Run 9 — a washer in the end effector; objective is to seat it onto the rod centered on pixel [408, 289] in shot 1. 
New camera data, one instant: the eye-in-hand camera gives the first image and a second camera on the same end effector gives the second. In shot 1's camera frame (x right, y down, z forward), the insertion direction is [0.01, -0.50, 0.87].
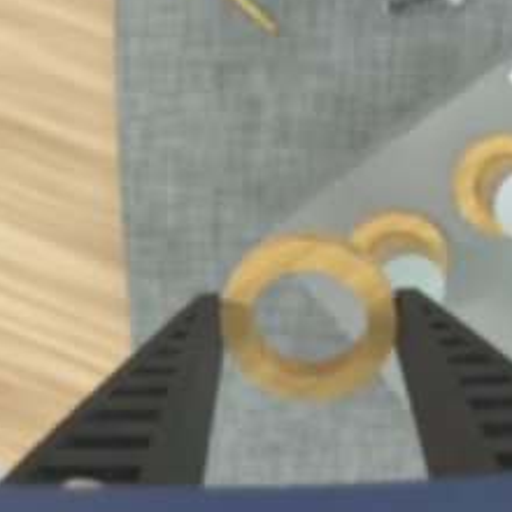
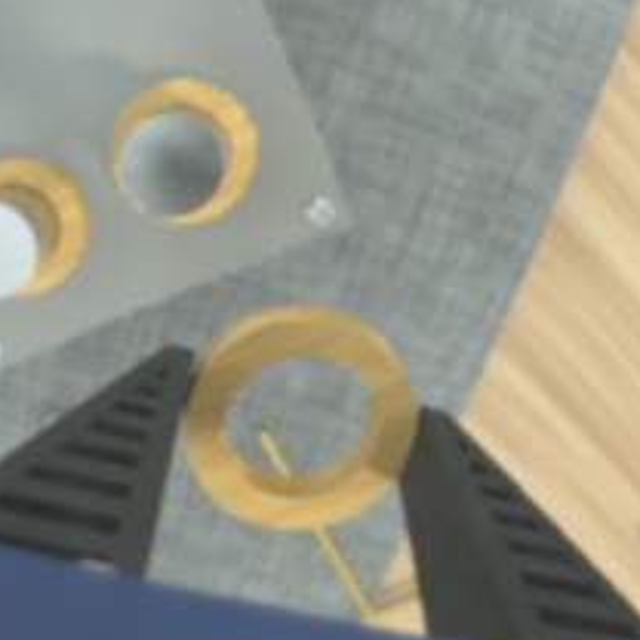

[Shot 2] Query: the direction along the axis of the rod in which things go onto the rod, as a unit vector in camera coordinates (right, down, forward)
[0.01, -0.49, 0.87]

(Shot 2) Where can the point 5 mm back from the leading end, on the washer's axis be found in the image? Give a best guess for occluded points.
[301, 428]

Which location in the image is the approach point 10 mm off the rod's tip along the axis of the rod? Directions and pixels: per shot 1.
[415, 304]

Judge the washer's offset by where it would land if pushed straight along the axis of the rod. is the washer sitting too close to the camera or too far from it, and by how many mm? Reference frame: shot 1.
too close to the camera, 24.5 mm

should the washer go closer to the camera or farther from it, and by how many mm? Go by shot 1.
farther from the camera, 24.5 mm

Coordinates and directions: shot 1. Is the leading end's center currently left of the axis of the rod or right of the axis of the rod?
left

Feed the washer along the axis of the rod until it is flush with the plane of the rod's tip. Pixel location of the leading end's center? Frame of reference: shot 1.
[303, 223]

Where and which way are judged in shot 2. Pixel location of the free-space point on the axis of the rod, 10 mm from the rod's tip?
[164, 174]

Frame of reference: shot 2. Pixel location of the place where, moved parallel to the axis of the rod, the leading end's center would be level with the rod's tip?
[290, 294]

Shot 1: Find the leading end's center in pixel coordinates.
[309, 310]

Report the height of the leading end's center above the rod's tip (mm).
52.1

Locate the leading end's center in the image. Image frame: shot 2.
[296, 410]

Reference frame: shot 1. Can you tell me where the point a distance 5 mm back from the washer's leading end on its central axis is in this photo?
[307, 323]

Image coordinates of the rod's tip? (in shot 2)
[171, 166]
